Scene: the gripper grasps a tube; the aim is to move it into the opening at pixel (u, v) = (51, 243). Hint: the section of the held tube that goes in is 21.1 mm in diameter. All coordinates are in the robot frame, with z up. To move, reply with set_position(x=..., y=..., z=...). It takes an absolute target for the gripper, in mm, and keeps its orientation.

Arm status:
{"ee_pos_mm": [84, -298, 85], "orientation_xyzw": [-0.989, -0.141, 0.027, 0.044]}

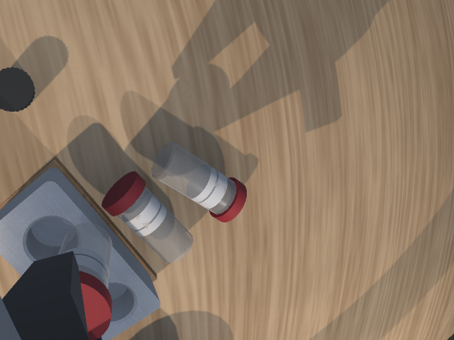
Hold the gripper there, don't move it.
set_position(x=84, y=-298, z=85)
